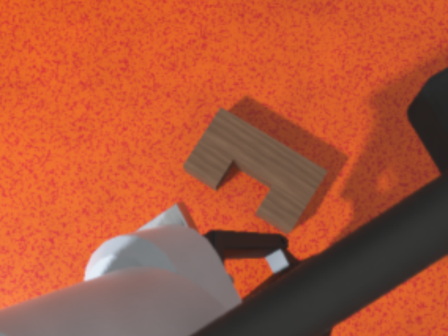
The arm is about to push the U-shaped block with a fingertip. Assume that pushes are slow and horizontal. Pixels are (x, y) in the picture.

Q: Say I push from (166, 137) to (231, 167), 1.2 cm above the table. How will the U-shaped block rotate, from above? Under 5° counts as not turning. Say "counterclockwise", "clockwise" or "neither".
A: counterclockwise
